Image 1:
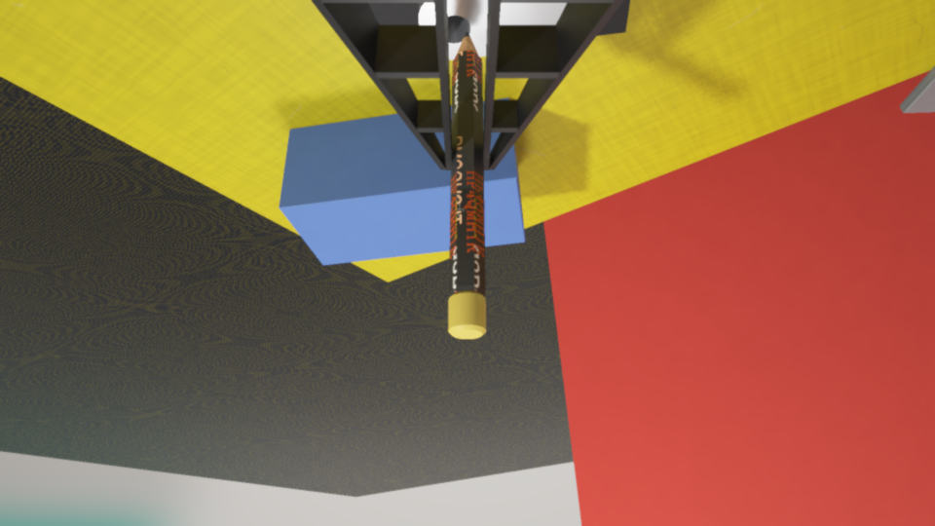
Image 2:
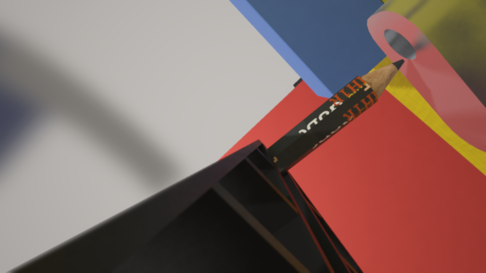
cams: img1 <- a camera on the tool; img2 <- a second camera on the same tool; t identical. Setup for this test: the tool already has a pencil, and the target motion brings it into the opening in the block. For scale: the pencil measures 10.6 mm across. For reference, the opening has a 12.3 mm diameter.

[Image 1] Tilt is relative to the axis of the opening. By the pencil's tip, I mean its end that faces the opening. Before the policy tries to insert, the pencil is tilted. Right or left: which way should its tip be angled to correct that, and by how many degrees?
Left, 2 degrees
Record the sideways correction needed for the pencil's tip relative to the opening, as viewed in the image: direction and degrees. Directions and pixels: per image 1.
Left, 2°
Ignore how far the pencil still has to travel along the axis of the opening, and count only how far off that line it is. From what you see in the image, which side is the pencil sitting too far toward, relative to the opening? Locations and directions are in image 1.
The right
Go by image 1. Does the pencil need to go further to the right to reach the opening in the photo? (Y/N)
N
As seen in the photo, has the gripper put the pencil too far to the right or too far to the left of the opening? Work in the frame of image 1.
It has put it too far to the right.
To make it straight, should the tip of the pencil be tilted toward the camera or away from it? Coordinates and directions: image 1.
The tip should be tilted 4° away from the camera.
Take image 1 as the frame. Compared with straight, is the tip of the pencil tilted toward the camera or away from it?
The tip is tilted 4° toward the camera.
